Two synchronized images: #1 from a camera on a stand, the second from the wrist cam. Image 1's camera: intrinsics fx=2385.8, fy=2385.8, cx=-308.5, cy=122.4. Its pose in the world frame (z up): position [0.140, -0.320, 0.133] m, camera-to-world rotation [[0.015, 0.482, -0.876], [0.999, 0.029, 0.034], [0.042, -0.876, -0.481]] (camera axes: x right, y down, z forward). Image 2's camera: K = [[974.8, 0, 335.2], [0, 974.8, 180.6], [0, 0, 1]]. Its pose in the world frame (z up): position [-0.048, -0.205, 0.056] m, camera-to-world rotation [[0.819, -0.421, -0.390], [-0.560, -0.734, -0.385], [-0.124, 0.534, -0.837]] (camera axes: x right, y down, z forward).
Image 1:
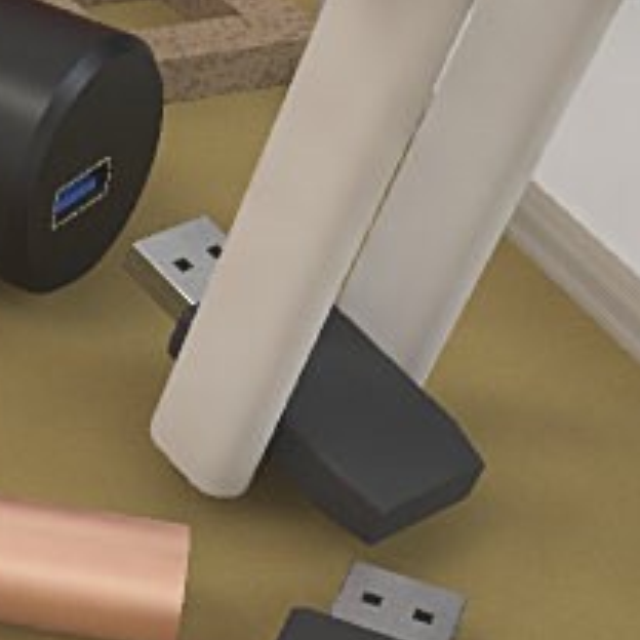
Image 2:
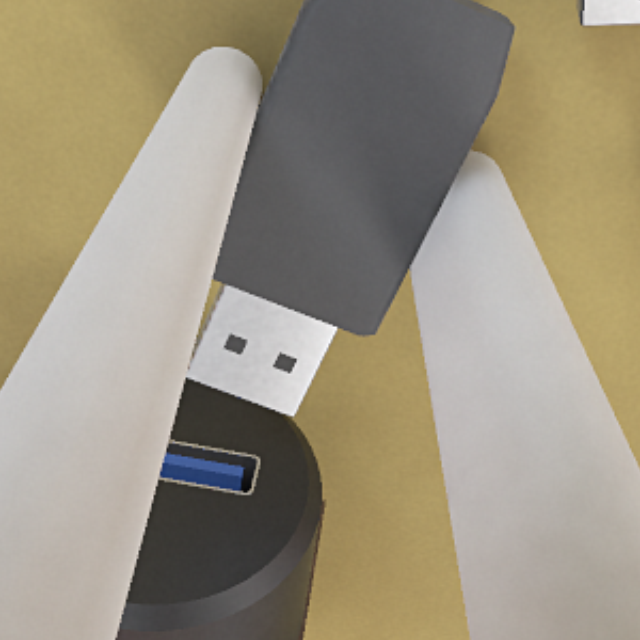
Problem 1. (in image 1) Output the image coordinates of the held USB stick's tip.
(163, 240)

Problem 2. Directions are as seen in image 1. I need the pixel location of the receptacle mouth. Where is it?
(81, 192)

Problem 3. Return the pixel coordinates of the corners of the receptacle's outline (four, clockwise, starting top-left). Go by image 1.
(56, 193), (110, 157), (105, 191), (52, 227)

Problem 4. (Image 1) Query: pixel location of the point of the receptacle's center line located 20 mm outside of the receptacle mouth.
(223, 251)

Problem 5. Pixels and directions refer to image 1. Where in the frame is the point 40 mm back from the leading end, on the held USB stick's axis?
(396, 474)

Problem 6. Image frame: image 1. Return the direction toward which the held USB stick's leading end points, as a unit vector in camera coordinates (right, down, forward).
[-0.53, -0.62, 0.58]

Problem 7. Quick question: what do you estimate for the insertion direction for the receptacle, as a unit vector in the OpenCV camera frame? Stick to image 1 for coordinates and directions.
[-0.76, -0.34, 0.55]

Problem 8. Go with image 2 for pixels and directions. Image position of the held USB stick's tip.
(241, 386)

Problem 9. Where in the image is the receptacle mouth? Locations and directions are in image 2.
(199, 465)

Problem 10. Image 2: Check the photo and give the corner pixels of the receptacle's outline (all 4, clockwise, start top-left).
(150, 439), (258, 458), (249, 493), (138, 473)

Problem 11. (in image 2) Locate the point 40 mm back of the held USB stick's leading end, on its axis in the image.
(405, 34)

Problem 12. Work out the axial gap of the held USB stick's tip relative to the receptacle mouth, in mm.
14.0 mm

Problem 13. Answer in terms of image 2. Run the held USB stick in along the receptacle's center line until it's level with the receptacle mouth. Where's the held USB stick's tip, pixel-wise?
(233, 476)

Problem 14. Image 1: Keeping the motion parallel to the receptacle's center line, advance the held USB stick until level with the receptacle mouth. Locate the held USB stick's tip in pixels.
(65, 199)

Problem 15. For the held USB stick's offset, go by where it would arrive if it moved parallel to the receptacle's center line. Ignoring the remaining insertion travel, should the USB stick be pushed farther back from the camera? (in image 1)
Yes.

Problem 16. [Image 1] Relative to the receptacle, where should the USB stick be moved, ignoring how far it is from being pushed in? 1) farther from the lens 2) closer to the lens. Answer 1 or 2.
1

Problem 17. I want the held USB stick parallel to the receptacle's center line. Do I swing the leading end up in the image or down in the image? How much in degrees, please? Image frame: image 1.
down, 20.2°

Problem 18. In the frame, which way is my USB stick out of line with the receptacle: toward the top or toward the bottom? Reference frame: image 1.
bottom

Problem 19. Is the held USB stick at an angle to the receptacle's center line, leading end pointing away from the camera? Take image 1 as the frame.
yes

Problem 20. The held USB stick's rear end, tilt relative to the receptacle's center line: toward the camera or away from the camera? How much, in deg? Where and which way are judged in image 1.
toward, 5.7°
